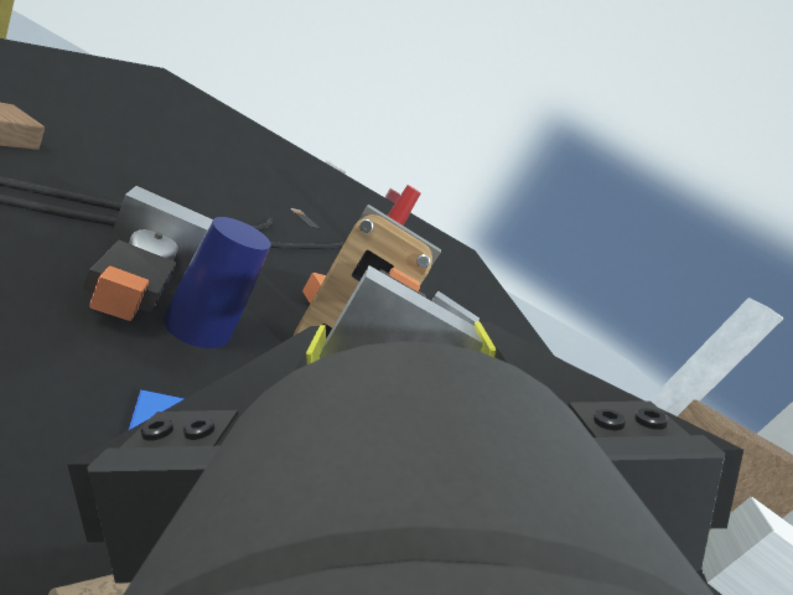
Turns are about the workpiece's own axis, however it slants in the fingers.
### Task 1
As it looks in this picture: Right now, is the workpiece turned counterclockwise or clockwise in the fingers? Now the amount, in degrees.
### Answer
clockwise, 32°
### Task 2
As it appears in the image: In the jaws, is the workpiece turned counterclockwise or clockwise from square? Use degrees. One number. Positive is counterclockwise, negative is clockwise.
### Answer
-32
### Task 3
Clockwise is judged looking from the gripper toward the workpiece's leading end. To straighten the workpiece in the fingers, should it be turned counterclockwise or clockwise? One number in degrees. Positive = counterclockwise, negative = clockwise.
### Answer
32
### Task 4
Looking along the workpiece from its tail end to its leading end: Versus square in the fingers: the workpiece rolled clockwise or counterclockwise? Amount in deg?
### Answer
clockwise, 32°
